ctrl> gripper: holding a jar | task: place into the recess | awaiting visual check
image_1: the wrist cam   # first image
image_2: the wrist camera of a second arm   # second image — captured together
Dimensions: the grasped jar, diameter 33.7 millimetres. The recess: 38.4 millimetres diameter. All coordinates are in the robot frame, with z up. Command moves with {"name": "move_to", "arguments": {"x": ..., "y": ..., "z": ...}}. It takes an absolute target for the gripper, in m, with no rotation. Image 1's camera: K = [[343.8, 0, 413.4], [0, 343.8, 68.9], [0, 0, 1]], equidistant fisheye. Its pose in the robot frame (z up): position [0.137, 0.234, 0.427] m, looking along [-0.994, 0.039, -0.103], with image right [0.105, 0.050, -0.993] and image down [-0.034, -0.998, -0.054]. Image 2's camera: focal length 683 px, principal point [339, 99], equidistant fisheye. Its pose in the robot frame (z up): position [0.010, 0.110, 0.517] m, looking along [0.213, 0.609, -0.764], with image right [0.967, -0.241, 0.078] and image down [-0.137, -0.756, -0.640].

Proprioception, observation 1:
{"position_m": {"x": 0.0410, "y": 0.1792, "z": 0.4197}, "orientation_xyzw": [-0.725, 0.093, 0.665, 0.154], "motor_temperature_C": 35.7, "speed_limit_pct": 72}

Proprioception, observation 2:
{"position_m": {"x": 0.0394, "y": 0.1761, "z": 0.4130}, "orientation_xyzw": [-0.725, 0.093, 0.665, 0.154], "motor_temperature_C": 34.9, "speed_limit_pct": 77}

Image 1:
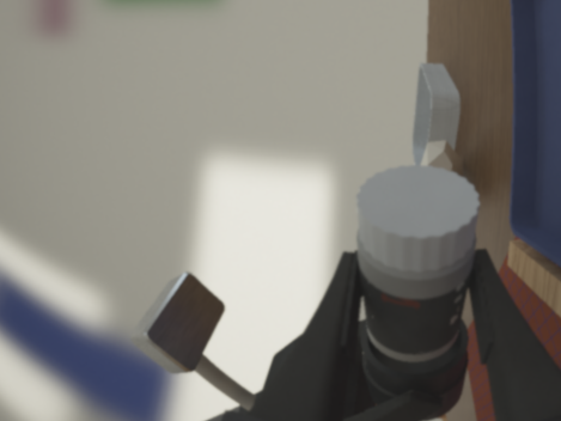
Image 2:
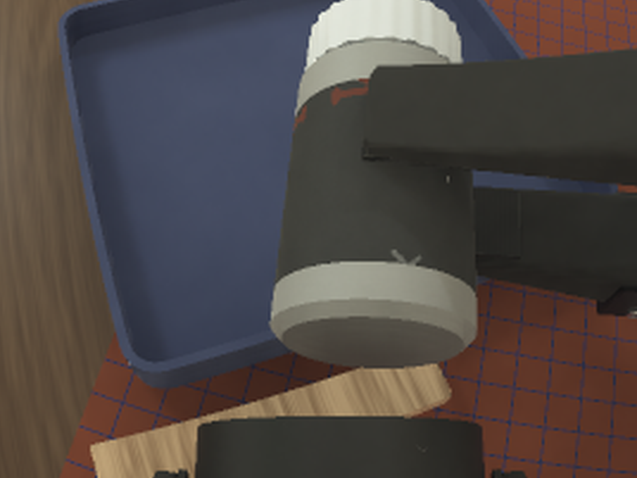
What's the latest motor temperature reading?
34.9 C
